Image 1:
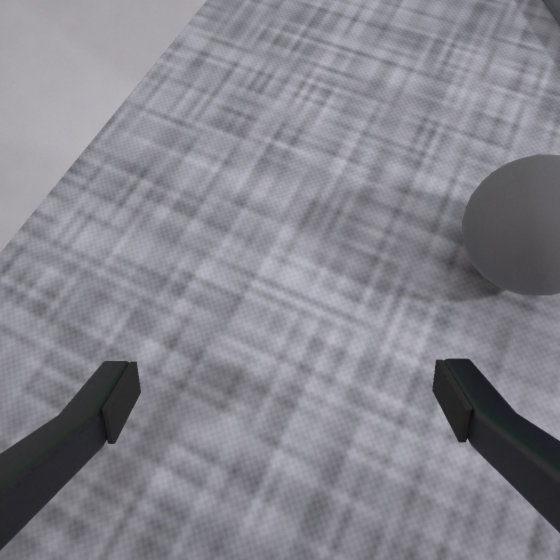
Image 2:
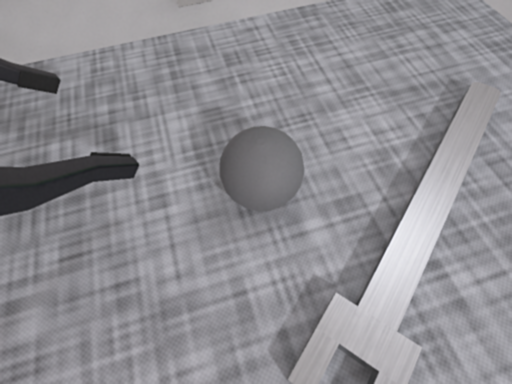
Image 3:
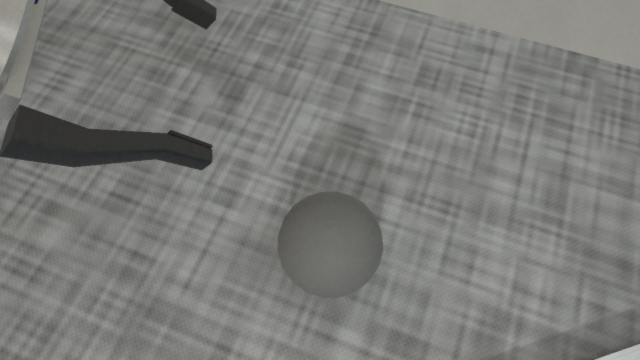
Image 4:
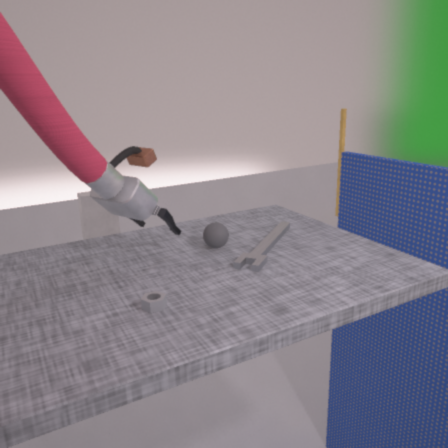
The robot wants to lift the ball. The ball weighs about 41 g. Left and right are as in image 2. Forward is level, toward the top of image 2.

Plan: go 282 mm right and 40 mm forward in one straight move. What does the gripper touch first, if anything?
The ball
